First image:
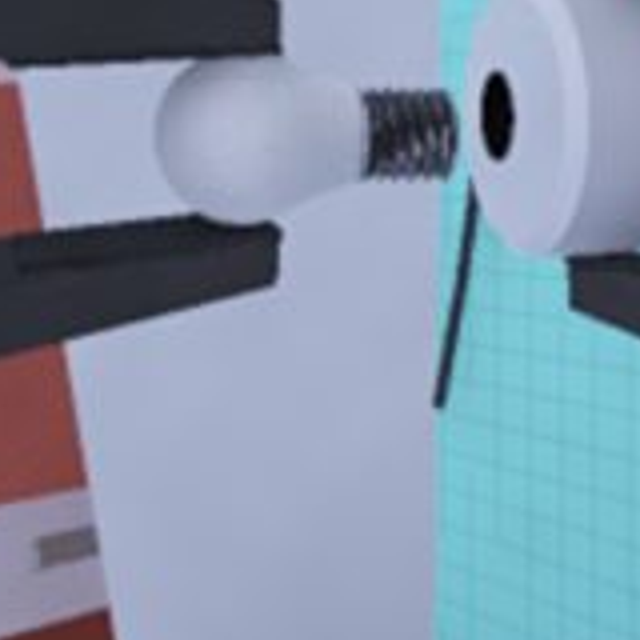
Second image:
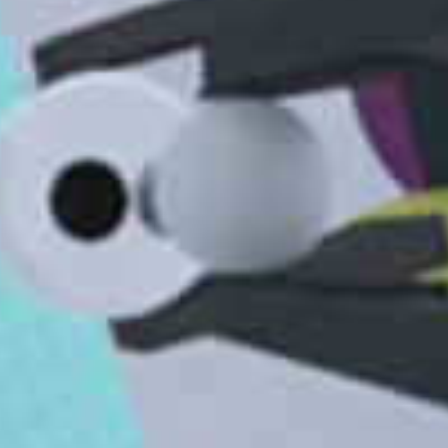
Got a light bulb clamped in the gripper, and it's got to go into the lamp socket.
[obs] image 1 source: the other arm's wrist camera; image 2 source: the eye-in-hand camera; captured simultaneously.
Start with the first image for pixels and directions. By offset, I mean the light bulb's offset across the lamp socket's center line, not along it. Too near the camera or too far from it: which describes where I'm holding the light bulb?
Too near the camera.
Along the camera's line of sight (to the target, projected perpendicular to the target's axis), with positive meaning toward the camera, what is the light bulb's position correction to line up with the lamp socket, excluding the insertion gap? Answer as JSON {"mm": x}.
{"mm": -8.5}
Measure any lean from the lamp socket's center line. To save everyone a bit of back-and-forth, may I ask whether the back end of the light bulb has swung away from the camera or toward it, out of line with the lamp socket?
Away
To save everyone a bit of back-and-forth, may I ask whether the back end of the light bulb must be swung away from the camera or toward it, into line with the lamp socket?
Toward
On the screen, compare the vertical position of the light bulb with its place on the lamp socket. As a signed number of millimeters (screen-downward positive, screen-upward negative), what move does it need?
-2.2 mm
